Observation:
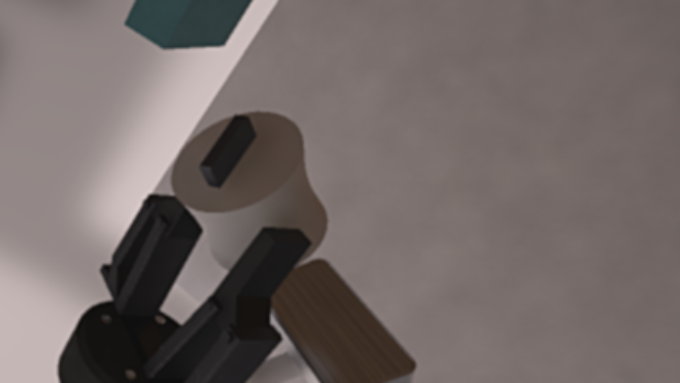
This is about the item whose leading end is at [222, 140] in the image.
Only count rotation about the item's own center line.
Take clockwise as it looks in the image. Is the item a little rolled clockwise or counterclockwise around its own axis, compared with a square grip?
counterclockwise
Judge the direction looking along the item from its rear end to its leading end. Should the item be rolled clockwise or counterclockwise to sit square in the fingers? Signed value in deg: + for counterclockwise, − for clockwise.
+32
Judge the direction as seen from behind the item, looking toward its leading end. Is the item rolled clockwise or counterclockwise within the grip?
clockwise
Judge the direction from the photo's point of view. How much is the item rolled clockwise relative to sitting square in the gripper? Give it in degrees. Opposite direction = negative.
-32
